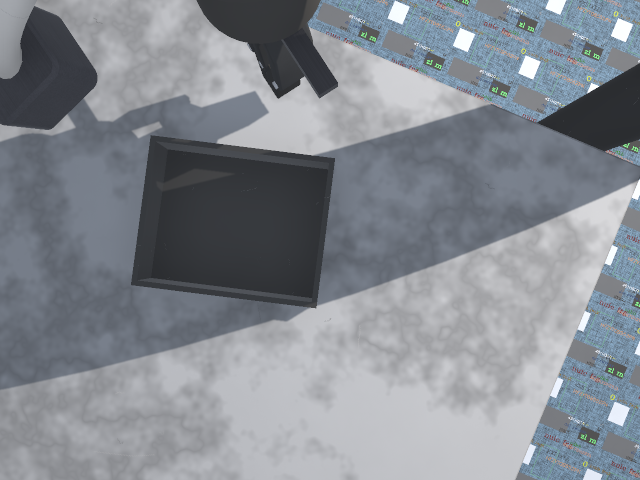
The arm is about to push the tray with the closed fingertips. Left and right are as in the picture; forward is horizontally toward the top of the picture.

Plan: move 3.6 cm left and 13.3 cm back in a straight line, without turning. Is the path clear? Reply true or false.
true
